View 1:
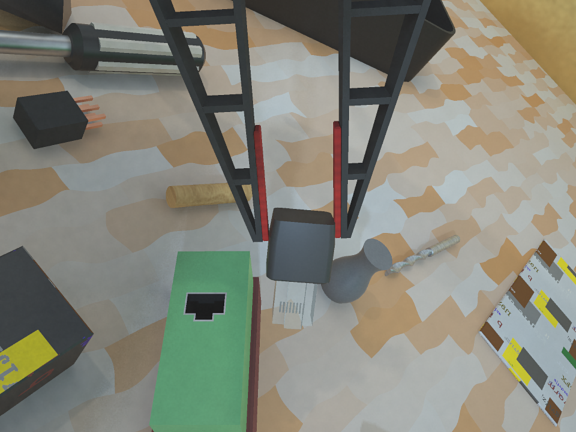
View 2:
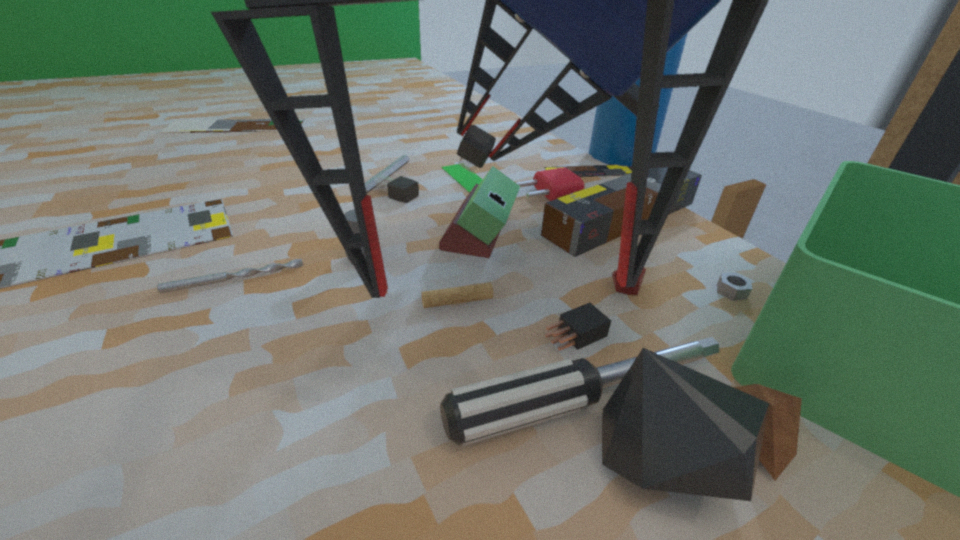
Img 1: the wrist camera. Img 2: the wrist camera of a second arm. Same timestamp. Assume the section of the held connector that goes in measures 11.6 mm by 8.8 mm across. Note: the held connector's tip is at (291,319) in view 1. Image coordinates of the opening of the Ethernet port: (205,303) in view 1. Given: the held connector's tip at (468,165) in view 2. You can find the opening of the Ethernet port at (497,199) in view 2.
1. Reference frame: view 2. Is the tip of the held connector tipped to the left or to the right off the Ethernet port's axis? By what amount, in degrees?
4.4° right
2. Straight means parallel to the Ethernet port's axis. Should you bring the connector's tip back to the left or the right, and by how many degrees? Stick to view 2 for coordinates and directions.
The left, 4.4°
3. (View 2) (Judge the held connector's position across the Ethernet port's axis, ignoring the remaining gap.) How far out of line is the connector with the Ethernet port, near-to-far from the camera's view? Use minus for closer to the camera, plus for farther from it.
+6.1 mm
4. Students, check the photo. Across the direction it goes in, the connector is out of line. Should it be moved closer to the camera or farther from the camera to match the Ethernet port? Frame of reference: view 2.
Closer
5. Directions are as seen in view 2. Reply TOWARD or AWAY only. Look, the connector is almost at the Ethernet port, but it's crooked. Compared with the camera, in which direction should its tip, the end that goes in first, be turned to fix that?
TOWARD
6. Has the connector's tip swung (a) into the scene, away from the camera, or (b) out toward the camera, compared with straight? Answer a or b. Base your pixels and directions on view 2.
a
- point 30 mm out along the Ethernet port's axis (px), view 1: (190,247)
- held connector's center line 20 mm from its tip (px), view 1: (298,257)
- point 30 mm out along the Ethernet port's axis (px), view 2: (524,163)
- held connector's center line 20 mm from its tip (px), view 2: (475,149)
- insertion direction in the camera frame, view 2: [-0.53, 0.61, 0.58]
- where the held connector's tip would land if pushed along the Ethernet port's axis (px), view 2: (465,169)
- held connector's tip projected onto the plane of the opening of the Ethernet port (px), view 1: (291,325)
